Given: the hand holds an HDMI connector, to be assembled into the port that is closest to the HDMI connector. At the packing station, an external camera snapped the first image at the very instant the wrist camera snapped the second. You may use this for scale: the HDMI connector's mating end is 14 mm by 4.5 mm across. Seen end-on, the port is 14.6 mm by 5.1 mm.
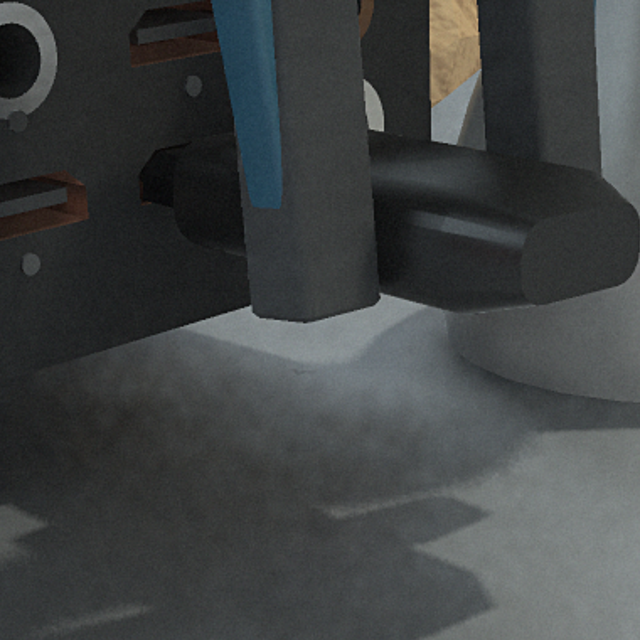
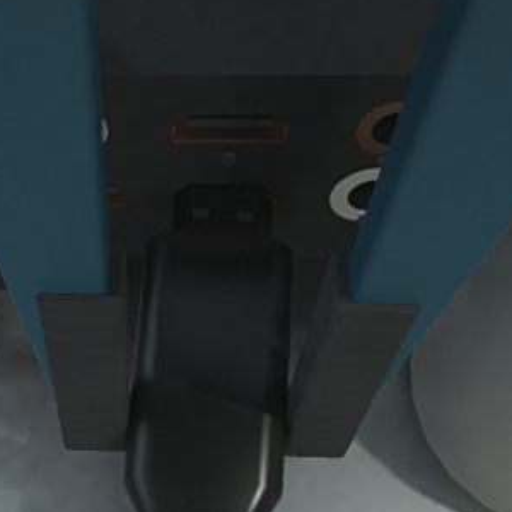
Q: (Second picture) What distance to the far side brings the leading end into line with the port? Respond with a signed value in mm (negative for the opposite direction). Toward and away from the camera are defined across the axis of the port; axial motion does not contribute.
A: 0.0
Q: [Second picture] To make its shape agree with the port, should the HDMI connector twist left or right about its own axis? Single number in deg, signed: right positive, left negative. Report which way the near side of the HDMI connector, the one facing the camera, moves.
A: -2.3
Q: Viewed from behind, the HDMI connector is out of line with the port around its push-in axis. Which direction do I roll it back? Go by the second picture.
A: Counterclockwise
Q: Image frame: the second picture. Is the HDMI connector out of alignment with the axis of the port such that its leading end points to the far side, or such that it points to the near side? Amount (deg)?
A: Far side, 0.6°
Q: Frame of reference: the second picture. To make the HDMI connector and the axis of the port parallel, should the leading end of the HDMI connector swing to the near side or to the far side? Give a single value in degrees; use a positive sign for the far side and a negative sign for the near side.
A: -0.6
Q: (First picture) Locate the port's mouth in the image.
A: (196, 166)
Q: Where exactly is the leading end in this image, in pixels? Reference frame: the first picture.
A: (198, 167)
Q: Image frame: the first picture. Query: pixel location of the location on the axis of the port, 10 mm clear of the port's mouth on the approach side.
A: (266, 180)
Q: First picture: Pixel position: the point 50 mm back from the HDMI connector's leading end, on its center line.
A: (580, 252)
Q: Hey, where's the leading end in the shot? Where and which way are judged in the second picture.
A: (223, 198)
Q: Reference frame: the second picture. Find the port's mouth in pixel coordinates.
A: (224, 195)
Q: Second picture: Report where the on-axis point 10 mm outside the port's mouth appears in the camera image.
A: (224, 257)
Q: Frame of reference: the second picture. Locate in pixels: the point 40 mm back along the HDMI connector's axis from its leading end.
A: (204, 462)
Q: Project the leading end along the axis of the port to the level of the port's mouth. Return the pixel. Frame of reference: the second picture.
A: (223, 195)
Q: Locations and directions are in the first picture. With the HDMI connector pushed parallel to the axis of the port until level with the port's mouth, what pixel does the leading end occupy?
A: (194, 166)
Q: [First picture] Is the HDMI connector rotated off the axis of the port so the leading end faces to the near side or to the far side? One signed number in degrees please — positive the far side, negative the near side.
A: 3.4
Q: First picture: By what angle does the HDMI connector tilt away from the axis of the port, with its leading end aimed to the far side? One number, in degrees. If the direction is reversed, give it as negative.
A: 3.4
